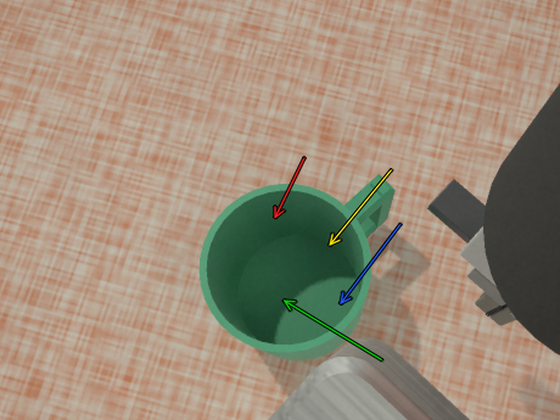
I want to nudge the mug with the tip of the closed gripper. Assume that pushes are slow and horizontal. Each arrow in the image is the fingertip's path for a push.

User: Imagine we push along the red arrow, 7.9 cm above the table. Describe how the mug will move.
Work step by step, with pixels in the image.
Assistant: The push goes from [304, 157] to [275, 217].
In the image, it goes mostly down.
The center of mass is at [302, 277]. Projected to the push's height, it's at [296, 260].
The push's line passes left of the center of mass.
Pushing down, left of the center of mass, turns it counterclockwise.
Answer: It slides, and turns counterclockwise by about 15° (seen from above).
